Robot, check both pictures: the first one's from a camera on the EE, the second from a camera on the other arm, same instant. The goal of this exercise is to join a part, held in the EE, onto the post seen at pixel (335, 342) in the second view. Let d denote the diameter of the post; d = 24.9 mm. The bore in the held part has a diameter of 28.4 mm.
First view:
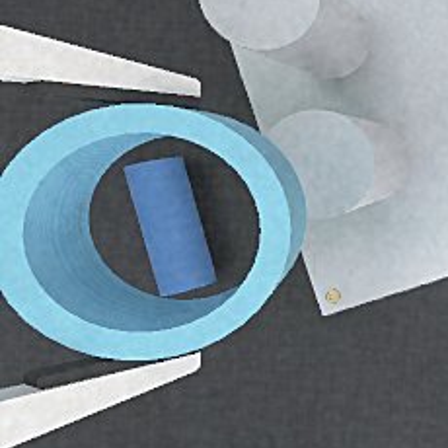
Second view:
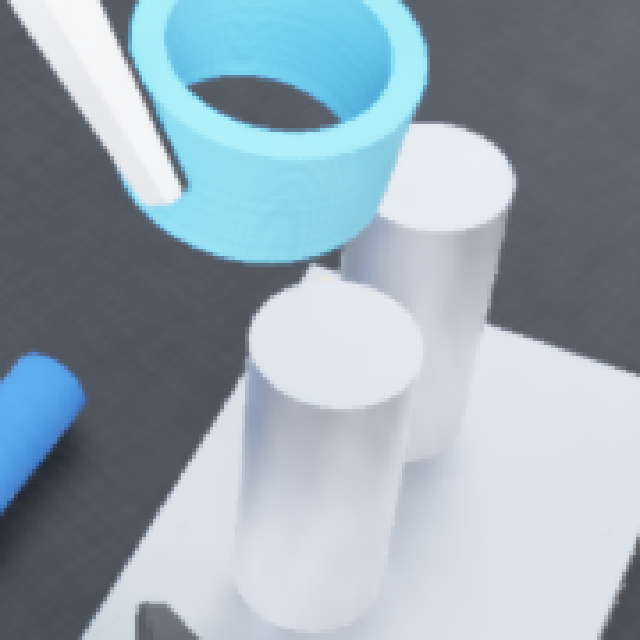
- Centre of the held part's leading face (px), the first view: (189, 217)
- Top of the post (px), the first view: (316, 164)
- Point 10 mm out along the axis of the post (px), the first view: (303, 165)
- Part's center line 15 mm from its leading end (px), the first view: (160, 228)
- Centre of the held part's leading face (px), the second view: (251, 153)
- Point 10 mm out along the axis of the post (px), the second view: (341, 295)
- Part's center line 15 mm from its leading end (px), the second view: (271, 75)
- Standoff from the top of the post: 35.6 mm
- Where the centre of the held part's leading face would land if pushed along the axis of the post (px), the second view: (239, 334)
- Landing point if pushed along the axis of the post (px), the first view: (264, 202)
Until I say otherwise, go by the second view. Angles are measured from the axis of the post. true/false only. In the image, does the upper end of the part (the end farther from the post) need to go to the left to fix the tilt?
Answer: true
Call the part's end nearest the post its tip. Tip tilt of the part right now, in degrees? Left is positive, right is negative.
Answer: +7°
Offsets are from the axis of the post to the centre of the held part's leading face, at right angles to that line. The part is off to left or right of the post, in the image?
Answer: Left
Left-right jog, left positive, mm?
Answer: -13.9 mm
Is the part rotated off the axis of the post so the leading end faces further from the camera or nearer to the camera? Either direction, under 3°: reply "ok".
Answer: Further
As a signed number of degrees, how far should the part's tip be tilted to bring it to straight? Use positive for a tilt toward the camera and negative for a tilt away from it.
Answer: +6°
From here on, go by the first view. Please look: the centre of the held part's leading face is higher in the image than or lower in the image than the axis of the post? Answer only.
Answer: Lower
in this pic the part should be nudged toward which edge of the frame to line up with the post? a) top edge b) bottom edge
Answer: a
